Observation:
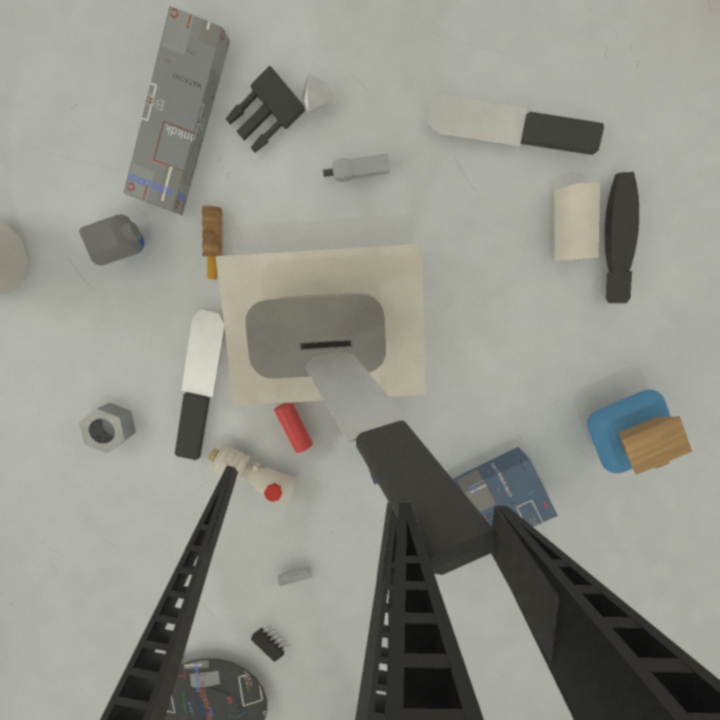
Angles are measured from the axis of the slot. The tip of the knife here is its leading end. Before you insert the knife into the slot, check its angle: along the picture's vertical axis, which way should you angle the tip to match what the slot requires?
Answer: Down
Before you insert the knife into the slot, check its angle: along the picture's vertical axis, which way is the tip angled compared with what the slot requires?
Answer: Up
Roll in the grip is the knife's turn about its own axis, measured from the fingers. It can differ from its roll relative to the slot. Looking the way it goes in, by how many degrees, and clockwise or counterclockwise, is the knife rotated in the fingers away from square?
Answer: It's rotated 6° counterclockwise away from square.
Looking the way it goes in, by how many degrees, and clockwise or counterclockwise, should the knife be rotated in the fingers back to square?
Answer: It should be rotated 6° clockwise back to square.
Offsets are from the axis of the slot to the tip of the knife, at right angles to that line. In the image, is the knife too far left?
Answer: No
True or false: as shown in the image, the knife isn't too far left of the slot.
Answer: True
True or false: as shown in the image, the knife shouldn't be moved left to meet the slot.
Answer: False
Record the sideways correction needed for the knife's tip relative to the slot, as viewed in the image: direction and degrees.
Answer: Right, 22°
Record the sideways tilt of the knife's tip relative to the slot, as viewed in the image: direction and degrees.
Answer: Left, 22°
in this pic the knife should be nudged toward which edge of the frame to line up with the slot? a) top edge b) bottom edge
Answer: a
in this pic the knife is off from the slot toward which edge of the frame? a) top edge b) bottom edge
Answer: b
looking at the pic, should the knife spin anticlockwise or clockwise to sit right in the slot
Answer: clockwise
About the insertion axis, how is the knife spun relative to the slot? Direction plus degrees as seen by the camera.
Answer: CCW 4°
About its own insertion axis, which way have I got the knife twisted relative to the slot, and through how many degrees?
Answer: Counterclockwise, through 4 degrees.
